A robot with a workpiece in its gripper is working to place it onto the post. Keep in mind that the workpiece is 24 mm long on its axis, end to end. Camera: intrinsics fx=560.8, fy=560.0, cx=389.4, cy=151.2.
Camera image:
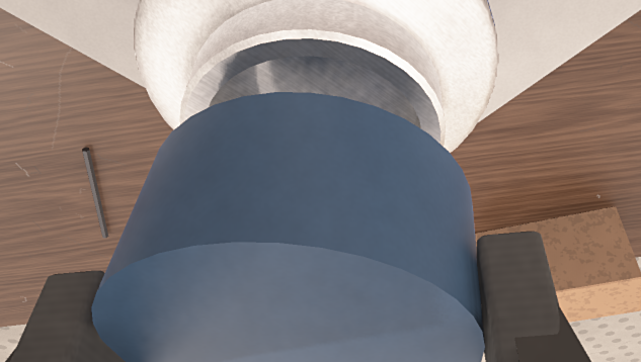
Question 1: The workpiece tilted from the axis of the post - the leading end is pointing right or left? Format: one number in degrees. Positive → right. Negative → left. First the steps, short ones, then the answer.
Leading end at (314, 209)
20 mm back along its center line: (297, 323)
If it were straight, that would be at (305, 323)
The difference has a component of 8.4 px left
At about 7.19 px/mm, that's 8.4 / 7.19 = 1.2 mm
Its tail end leans asin(1.2 / 20) = 3° that way, so its leading end points right
=> 3
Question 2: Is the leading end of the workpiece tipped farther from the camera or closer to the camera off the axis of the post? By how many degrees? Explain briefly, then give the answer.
If it were straight, the workpiece would be seen about 52° from end-on
It's seen about 53° from end-on
Its tail end leans 53 - 52 = 1° farther from the camera, so its leading end points closer to the camera
=> Closer, 1°
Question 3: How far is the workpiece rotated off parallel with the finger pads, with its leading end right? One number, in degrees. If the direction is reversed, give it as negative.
3
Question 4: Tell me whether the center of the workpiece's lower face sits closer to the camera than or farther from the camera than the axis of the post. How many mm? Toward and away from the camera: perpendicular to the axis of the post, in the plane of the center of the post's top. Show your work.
Leading end at (314, 209), post at (315, 143)
Gap along the axis ≈ 11.7 mm
Pushed straight on, it lands at (318, 158)
Its miss has a component of 14.4 px farther from the camera
Scale that way ≈ 3.89 px/mm
Offset = 14.4 / 3.89 = 3.7 mm
=> Farther, 3.7 mm
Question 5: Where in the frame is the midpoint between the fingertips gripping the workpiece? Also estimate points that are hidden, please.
(302, 288)
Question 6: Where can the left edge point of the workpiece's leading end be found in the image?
(154, 191)
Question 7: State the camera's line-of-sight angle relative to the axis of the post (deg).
46°
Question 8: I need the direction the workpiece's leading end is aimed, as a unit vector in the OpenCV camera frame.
[0.03, -0.73, 0.69]
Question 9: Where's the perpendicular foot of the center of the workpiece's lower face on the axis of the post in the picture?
(310, 195)
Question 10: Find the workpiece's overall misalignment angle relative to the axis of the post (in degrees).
3°
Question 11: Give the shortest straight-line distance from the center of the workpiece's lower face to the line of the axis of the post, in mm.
3.8 mm
